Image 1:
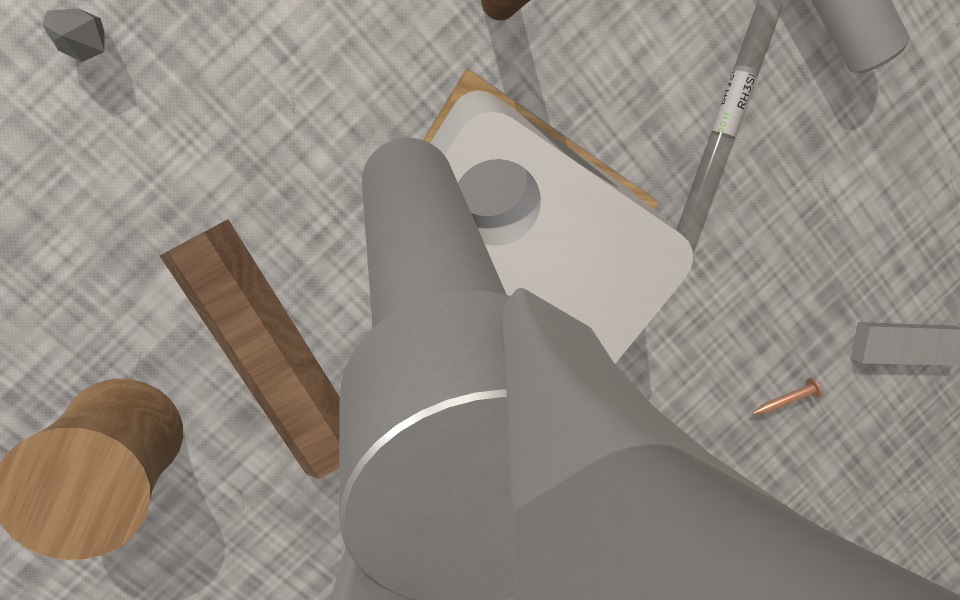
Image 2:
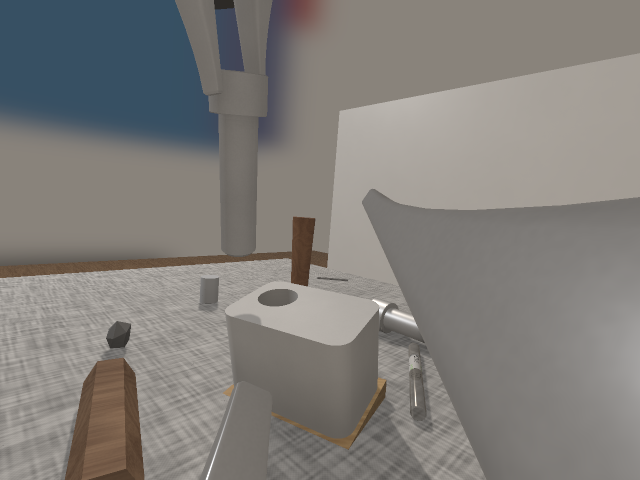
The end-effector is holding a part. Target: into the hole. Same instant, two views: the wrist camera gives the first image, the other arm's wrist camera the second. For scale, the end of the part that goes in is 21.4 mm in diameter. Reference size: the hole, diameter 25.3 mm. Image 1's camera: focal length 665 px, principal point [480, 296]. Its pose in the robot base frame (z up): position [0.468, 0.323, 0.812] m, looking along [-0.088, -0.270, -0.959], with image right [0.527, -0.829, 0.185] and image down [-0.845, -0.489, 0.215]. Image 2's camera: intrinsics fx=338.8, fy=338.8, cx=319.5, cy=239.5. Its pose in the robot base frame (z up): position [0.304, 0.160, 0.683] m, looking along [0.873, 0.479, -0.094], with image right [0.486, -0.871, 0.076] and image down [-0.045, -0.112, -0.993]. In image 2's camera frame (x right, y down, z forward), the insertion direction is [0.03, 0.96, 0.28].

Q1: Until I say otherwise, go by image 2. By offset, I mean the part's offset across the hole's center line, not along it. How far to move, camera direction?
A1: 16.5 mm toward the camera.
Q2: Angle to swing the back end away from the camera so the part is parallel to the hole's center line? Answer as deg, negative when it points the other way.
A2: 7
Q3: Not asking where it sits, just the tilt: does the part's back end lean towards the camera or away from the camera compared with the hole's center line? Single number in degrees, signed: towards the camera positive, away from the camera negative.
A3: 7
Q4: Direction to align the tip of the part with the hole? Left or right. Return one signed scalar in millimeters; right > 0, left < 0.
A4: 22.0
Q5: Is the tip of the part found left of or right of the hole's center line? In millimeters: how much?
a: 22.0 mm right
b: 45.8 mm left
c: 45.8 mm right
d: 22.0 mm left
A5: d
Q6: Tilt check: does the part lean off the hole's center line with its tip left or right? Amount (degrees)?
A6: Left, 5°
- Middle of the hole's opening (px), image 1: [496, 203]
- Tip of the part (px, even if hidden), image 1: [407, 179]
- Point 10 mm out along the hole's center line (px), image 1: [500, 213]
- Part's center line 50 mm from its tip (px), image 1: [431, 277]
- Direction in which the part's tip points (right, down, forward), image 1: [-0.18, -0.49, 0.86]
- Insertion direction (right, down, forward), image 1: [-0.07, -0.39, 0.92]
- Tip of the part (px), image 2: [238, 251]
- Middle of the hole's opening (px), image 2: [278, 297]
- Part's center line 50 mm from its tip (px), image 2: [238, 173]
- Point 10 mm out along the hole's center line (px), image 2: [277, 282]
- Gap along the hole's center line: 27.3 mm
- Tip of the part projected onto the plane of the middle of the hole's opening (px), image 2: [242, 290]
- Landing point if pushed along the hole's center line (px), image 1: [410, 157]
